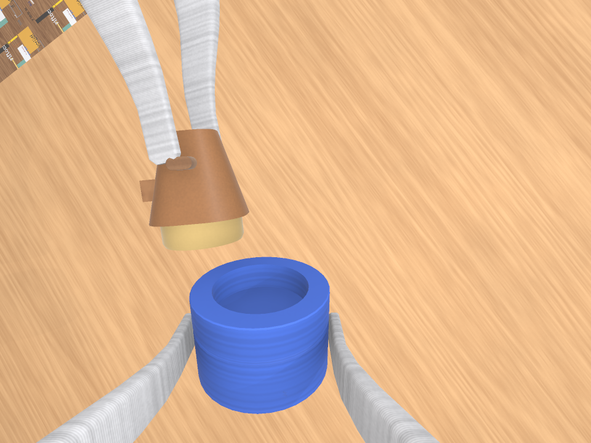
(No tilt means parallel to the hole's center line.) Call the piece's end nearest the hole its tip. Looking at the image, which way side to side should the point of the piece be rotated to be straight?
Left
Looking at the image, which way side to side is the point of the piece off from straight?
Right
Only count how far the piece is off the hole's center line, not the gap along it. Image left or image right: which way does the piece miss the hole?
Image left
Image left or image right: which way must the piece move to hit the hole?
Image right
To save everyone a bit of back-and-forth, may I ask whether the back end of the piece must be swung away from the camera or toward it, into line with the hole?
Toward
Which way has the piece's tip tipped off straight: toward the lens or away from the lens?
Toward the lens, by 11°.
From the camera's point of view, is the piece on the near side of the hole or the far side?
The far side.
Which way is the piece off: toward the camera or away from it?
Away from the camera, 29.5 mm.
